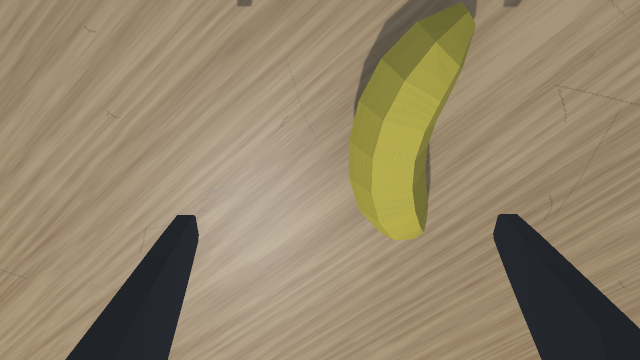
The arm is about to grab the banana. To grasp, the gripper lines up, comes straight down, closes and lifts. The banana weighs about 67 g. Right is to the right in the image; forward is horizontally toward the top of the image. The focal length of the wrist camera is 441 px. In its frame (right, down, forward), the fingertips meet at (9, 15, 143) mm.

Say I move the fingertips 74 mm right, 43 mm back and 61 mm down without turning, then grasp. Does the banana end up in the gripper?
No

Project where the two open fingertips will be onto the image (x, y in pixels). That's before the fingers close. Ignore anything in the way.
(388, 218) and (583, 218)

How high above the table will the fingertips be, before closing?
13 mm

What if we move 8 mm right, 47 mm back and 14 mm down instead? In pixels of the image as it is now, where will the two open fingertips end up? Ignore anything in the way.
(242, 297) and (480, 295)

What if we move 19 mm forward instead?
(187, 174) and (508, 173)

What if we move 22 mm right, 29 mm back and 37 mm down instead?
(276, 225) and (501, 224)

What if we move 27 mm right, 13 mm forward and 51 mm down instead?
(288, 123) and (524, 123)

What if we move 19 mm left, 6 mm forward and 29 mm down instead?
(160, 164) and (420, 164)

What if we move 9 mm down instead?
(203, 208) and (486, 207)
